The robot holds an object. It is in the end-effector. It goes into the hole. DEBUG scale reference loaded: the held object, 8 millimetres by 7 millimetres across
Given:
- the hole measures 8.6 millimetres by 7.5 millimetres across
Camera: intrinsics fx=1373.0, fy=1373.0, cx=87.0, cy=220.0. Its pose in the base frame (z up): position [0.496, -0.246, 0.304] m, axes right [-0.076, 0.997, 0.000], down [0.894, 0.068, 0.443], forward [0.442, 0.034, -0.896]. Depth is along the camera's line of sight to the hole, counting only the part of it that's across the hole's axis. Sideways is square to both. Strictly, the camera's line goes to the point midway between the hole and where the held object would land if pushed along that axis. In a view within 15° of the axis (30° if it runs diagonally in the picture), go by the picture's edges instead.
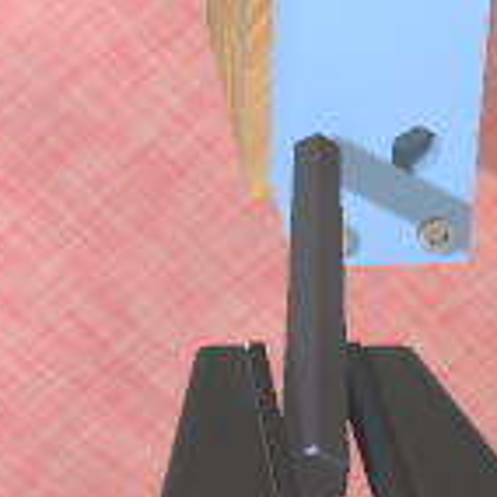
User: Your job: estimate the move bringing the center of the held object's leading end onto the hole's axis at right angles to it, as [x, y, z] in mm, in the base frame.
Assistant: [-1.0, 15.9, 0.0]
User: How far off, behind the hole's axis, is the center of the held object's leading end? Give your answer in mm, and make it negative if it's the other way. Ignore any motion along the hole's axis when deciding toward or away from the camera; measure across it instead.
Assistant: -7.4
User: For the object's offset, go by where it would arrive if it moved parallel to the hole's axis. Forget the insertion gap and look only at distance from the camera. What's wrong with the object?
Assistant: Too close to the camera.
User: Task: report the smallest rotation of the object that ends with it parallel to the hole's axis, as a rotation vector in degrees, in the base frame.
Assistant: [-9, -1, 0]
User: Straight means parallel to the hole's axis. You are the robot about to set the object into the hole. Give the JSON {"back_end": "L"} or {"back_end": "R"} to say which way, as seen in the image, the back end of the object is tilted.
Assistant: {"back_end": "L"}
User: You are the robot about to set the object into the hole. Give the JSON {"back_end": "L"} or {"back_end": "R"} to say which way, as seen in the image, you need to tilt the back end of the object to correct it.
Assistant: {"back_end": "R"}
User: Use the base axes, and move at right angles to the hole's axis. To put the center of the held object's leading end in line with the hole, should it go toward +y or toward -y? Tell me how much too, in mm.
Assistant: +y, 15.9 mm
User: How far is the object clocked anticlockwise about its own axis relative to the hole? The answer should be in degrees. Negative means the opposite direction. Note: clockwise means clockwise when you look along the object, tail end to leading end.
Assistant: -2.5
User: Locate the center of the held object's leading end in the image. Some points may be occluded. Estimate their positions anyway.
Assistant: (316, 154)
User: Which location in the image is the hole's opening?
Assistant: (416, 150)
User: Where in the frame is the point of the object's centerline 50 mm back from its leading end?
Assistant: (314, 317)
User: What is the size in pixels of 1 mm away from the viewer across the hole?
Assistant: 5.7
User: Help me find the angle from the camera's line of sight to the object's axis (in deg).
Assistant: 23.5°
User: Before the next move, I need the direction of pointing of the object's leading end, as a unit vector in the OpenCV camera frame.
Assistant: [0.15, -0.44, 0.88]
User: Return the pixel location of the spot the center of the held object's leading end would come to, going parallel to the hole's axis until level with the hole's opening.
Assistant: (314, 149)
